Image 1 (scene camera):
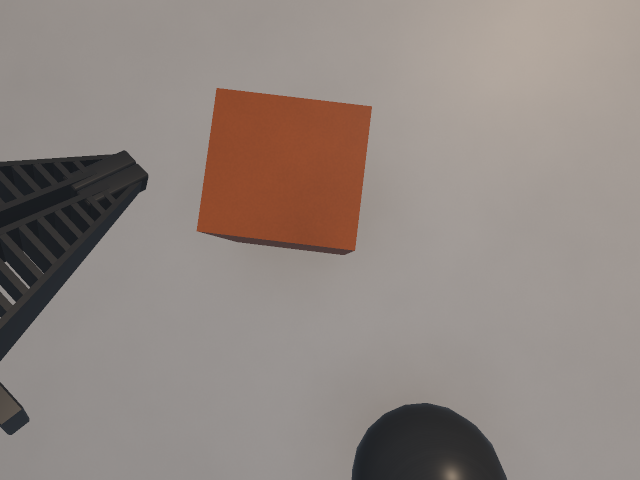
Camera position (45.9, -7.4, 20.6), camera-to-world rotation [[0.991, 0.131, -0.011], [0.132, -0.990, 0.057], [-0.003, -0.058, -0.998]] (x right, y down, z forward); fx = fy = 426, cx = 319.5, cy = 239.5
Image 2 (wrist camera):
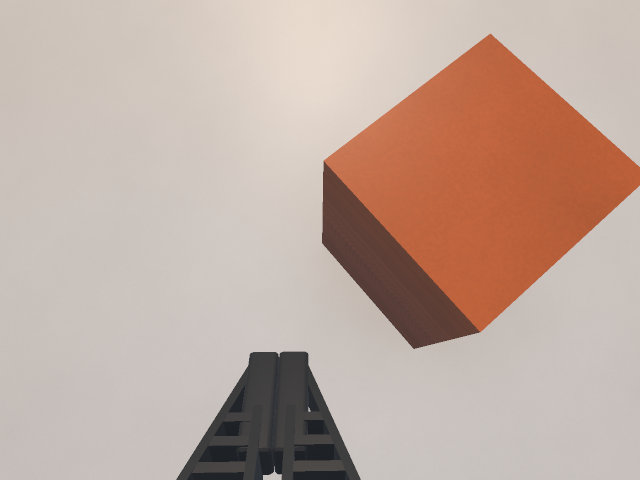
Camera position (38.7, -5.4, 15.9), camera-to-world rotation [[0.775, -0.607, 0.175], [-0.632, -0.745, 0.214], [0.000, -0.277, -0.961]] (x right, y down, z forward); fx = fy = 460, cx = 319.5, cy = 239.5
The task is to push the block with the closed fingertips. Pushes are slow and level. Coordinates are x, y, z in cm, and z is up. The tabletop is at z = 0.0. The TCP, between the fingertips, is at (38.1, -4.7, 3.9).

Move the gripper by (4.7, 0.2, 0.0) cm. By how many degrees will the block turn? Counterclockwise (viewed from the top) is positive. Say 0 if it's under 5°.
0
